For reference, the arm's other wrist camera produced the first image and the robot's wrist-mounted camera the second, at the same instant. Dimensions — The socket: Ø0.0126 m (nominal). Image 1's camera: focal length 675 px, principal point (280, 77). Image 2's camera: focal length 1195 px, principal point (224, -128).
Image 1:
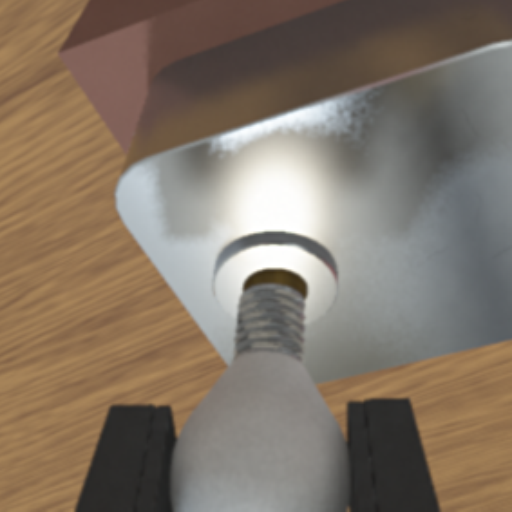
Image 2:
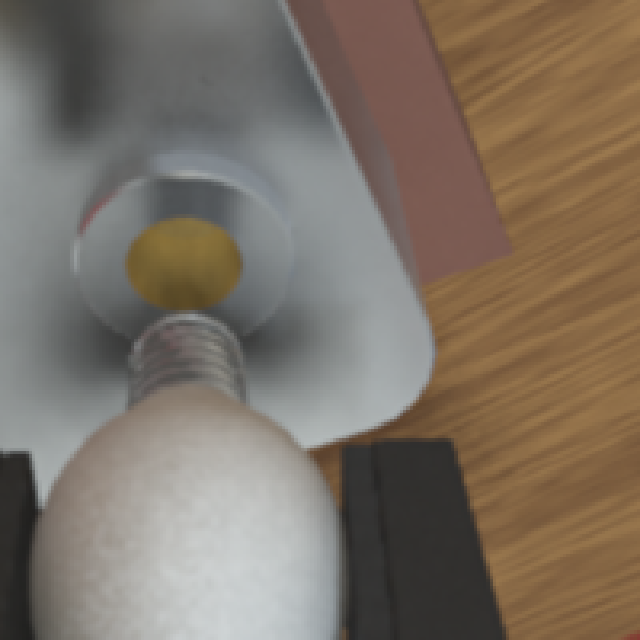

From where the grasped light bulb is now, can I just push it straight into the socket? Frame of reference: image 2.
Not yet. Tilt the grasped light bulb's rear end 10° away from the viewer, pivoting on its leading end. Move the grasped light bulb 0.5 mm to the left and 6.0 mm toward the viewer. Then guide it straight in.
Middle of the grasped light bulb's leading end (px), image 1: (272, 300)
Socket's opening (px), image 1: (275, 289)
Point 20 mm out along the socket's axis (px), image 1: (272, 387)
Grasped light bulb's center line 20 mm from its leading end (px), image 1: (264, 420)
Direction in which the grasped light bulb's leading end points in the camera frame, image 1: [0.05, -0.67, 0.74]
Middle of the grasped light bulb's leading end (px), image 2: (186, 361)
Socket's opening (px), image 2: (184, 265)
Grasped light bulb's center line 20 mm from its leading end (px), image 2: (189, 503)
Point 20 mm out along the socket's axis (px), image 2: (179, 414)
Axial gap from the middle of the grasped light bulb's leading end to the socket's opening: 7.5 mm
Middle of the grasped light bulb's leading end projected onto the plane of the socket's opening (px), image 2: (187, 309)
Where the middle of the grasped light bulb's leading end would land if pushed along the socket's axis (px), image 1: (273, 267)
